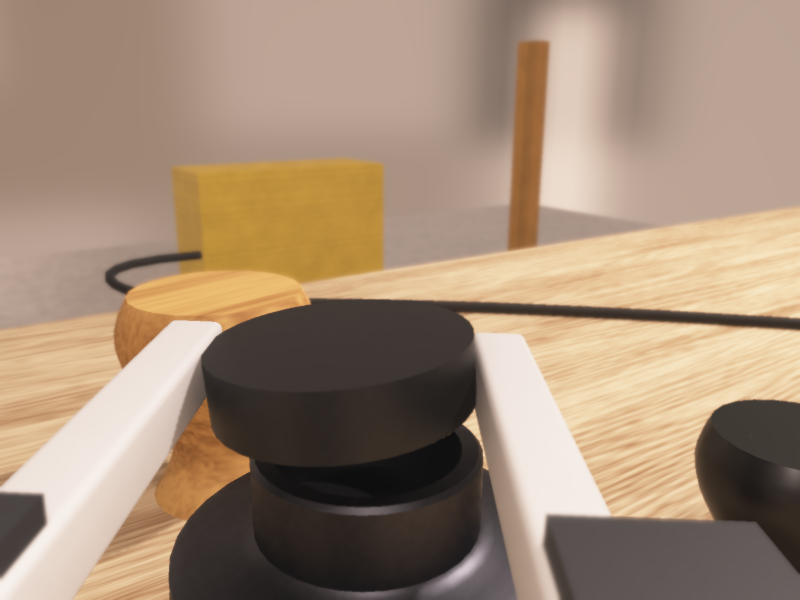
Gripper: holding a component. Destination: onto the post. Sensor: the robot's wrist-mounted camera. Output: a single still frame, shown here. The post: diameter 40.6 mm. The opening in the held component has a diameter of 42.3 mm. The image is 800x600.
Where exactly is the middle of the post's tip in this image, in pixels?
[367, 445]
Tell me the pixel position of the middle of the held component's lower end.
[345, 401]
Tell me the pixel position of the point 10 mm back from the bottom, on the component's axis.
[340, 346]
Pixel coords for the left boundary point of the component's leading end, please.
[213, 413]
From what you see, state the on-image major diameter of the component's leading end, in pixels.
266
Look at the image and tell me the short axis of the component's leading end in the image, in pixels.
110
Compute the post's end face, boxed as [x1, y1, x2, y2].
[254, 399, 478, 506]
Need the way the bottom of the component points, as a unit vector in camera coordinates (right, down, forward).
[0.07, 0.96, 0.28]
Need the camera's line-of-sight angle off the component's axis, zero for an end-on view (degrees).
66
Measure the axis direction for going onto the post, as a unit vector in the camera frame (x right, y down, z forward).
[-0.01, 0.96, 0.28]
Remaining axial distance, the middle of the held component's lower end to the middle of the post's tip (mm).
8.3 mm
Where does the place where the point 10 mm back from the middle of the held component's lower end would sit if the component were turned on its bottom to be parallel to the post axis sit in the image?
[344, 346]
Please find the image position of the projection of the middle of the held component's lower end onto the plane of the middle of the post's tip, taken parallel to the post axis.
[346, 445]
